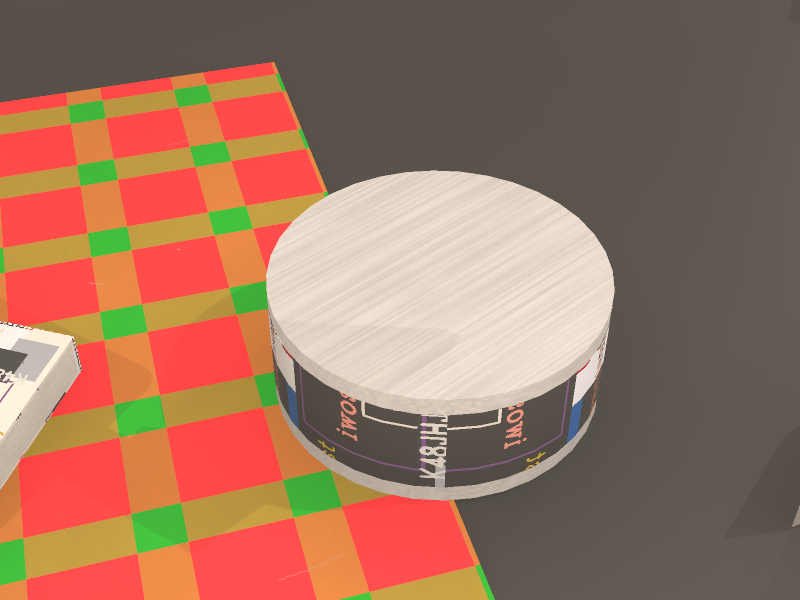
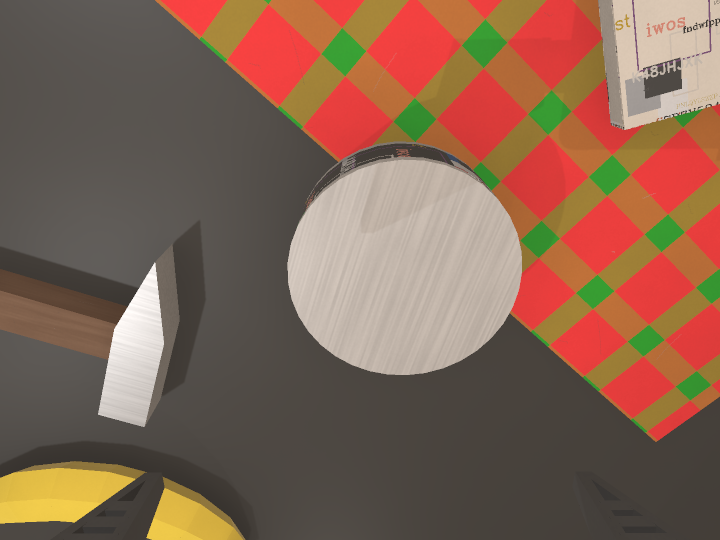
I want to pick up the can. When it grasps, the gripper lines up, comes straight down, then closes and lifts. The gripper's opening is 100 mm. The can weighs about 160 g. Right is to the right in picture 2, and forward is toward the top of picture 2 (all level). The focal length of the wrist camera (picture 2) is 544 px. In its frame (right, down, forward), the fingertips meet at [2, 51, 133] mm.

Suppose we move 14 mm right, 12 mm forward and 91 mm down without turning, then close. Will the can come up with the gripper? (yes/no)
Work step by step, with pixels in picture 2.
Open fingertips: [275, 282] and [532, 281]
Their height above the table: 23 mm
Way in: clear.
The fingers overlap it by 12 mm from their tips.
Width at the pads: 83 mm
Once gripped, the pads press on it about 5° from head-on.
Weight: about 160 g
Center of mass: [401, 258], 8 mm horizontally from the middle of where it's gripped
The pads can hold that.
Answer: yes

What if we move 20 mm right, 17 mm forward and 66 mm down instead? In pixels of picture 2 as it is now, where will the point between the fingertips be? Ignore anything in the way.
[424, 299]

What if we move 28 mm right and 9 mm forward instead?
[487, 452]

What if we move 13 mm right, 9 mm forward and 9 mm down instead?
[417, 424]

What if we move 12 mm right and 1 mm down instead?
[417, 476]

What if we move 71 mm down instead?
[367, 333]

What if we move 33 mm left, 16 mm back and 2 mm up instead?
[234, 534]
